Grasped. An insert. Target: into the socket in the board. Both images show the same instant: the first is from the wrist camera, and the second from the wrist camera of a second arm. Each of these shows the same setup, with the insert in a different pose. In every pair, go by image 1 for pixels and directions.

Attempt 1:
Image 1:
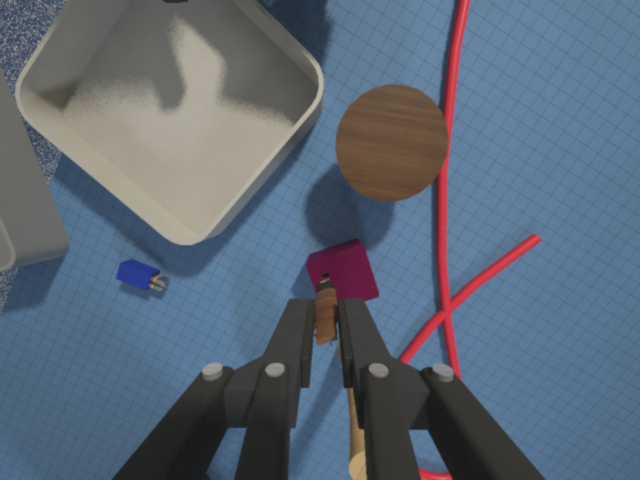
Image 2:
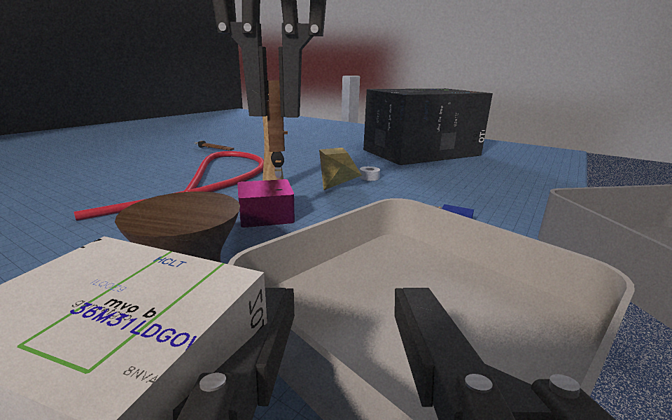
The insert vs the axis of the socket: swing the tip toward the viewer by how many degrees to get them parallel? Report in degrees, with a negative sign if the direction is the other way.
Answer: 0

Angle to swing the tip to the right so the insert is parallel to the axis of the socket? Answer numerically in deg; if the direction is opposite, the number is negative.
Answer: 1

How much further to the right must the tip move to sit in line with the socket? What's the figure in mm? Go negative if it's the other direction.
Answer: 0.0

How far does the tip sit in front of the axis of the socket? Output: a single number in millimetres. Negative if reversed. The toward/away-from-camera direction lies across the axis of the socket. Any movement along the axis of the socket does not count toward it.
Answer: -0.1

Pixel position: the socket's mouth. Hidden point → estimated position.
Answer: (325,276)

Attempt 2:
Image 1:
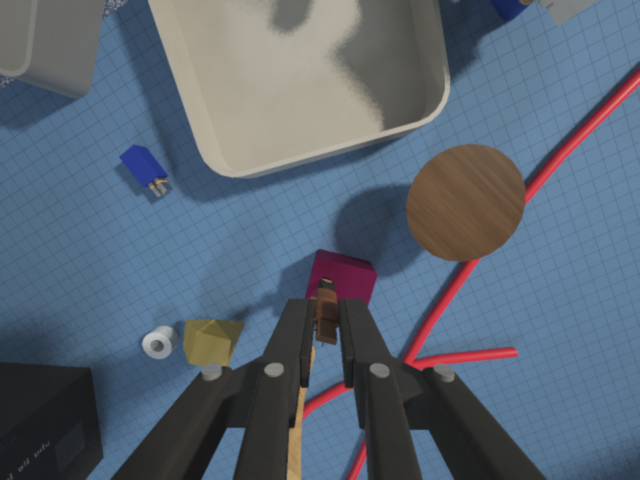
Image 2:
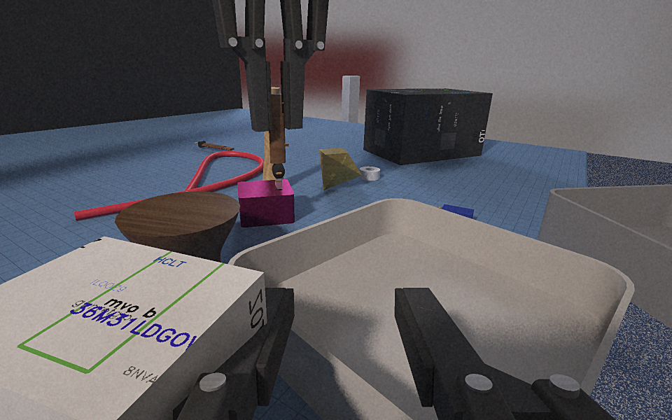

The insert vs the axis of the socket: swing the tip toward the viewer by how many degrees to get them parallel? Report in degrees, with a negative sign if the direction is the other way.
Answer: 2

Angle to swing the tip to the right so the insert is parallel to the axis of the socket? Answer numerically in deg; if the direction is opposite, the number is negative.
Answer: 0

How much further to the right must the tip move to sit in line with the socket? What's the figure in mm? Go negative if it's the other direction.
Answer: 0.1

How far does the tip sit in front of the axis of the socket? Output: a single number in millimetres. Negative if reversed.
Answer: 0.0

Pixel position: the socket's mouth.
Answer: (326,279)
